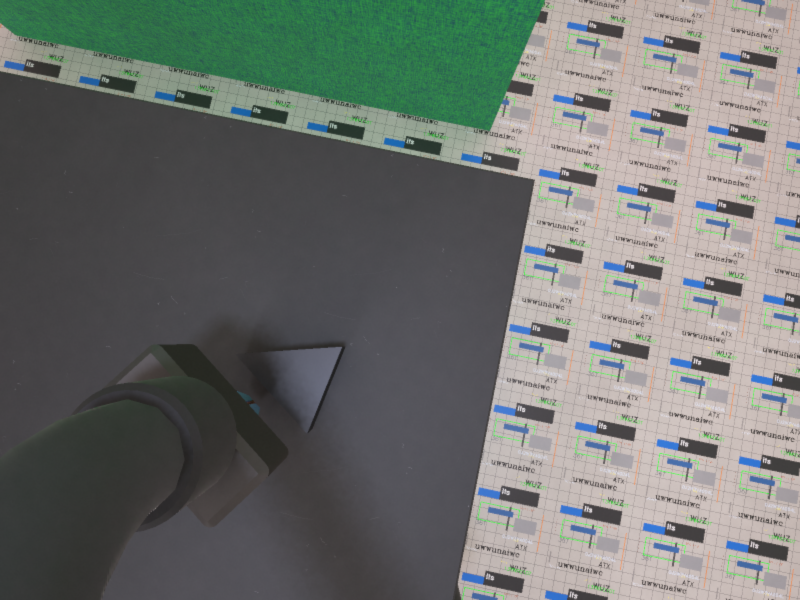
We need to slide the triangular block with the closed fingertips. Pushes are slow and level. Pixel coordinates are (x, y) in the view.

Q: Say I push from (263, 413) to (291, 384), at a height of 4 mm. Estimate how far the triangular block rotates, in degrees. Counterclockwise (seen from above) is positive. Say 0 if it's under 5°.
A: 0
